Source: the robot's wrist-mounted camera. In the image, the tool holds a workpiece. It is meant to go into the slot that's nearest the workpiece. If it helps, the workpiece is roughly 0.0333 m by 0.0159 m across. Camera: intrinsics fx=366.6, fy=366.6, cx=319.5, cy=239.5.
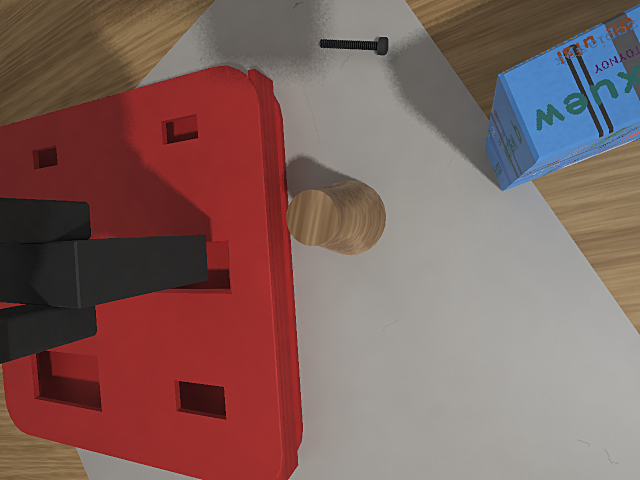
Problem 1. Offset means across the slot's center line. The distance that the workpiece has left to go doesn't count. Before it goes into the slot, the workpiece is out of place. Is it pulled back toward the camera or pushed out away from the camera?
Pulled back
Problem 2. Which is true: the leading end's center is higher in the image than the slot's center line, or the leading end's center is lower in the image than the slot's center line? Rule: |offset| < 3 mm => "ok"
higher
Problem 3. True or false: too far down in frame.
False
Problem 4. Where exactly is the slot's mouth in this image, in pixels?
(189, 266)
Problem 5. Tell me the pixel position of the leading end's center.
(171, 257)
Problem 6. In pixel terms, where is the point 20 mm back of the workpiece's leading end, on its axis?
(122, 263)
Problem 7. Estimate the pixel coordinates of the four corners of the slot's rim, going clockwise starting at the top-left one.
(153, 244), (225, 240), (228, 289), (157, 289)
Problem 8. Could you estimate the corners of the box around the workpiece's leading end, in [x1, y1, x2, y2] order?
[137, 235, 207, 278]
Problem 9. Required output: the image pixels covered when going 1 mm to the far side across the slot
2.0
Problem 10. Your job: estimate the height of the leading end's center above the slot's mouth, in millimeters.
12.2
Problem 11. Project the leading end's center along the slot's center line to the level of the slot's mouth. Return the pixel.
(194, 254)
